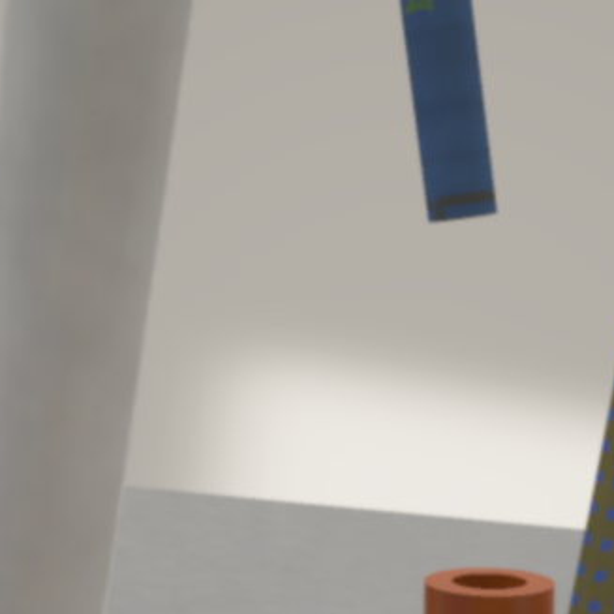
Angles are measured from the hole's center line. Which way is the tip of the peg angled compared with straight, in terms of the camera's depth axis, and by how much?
Away from the camera, 4°

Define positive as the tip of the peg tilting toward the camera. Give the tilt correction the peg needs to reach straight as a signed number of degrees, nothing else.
4

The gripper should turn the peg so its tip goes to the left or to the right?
So the tip goes to the left.

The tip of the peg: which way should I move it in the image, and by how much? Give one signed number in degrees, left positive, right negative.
8°

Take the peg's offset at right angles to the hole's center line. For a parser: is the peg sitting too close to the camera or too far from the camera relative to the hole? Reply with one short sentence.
It is too far from the camera.

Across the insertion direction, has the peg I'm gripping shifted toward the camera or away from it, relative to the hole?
It has shifted away from the camera.

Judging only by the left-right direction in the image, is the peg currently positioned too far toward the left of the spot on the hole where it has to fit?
Yes
